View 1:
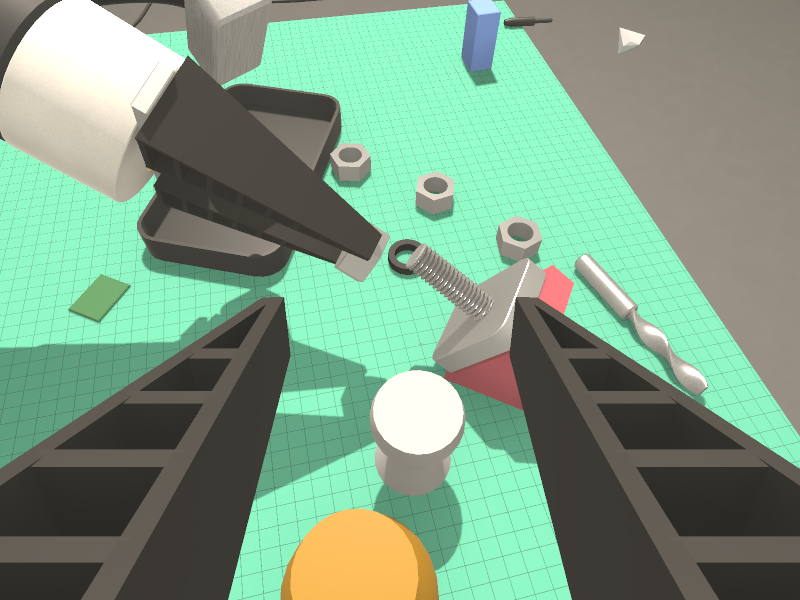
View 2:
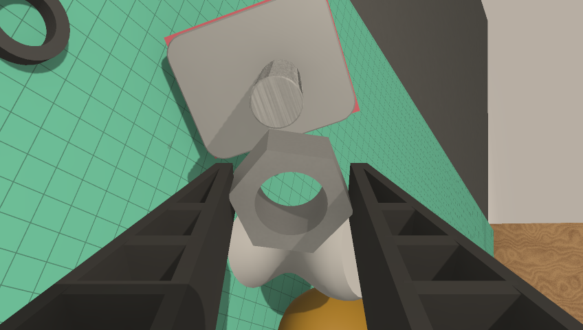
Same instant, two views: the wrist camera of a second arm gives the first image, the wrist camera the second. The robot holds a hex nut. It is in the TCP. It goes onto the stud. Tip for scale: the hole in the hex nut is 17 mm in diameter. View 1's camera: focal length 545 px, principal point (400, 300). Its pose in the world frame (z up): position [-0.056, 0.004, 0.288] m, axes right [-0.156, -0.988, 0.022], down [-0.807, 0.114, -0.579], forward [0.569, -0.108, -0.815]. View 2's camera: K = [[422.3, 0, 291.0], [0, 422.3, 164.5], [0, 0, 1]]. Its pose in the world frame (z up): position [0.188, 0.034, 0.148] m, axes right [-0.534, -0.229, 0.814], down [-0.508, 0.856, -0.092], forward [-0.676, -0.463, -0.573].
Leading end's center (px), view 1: (373, 259)
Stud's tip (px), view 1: (415, 254)
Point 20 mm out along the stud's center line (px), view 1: (384, 230)
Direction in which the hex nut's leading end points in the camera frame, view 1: [0.83, 0.50, 0.25]
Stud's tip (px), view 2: (276, 102)
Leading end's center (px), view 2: (291, 177)
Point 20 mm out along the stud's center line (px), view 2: (273, 119)
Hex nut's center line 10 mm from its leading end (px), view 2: (291, 197)
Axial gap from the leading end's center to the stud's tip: 16.7 mm
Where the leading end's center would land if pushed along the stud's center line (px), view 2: (291, 157)
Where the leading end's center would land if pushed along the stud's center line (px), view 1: (400, 279)
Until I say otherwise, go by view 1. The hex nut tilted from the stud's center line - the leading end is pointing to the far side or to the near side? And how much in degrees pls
2° to the far side
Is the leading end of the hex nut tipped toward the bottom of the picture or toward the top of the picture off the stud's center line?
Up
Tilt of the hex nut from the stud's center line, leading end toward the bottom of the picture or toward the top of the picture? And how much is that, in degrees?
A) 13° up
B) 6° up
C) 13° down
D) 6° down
B
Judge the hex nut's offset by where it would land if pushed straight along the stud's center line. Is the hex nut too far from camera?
No
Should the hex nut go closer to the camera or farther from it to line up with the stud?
Farther
